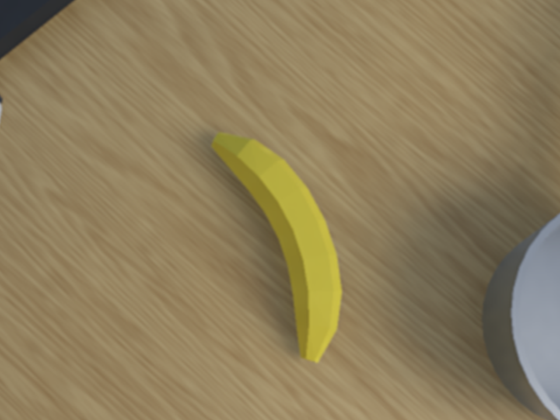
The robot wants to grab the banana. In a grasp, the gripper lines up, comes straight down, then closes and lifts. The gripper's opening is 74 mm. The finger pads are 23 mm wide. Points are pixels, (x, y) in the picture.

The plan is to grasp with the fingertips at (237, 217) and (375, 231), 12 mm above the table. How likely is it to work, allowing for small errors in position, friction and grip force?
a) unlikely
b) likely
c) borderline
c
